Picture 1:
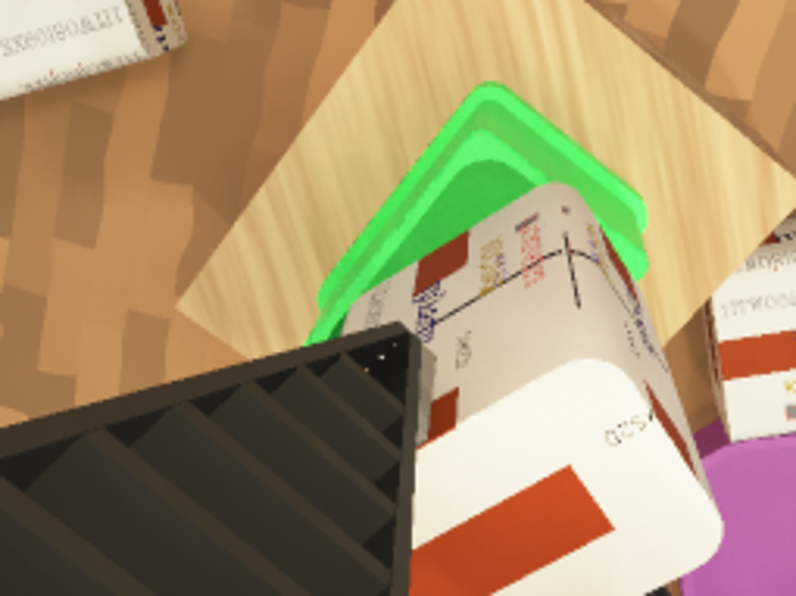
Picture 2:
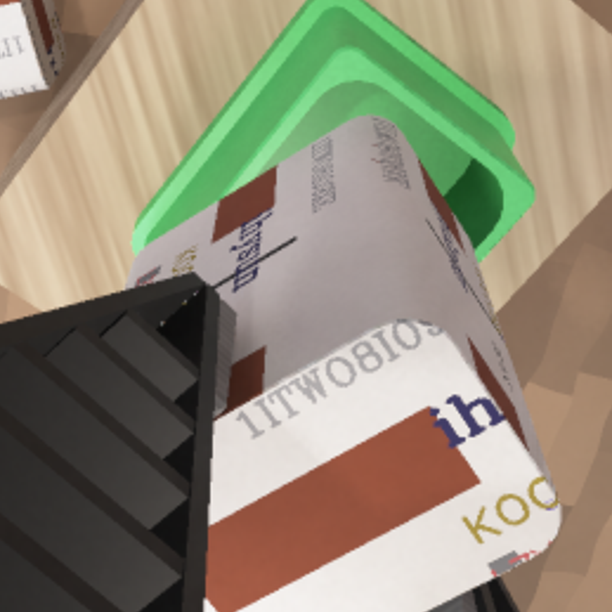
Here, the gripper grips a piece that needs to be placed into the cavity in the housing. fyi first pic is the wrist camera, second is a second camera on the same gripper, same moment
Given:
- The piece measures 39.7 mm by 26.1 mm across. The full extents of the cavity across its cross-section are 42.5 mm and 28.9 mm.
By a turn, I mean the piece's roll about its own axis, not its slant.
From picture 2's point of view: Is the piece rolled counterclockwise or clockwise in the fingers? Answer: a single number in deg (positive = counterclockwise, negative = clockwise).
-11
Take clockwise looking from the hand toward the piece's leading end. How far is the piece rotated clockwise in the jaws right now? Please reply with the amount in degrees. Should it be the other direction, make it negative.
11
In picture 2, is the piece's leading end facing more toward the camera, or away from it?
away
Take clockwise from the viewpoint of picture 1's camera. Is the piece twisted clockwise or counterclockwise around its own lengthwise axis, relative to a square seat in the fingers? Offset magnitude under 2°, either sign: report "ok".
clockwise
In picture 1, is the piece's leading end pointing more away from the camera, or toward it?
away
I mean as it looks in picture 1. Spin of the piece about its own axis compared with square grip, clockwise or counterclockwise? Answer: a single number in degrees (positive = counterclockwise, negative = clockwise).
-11
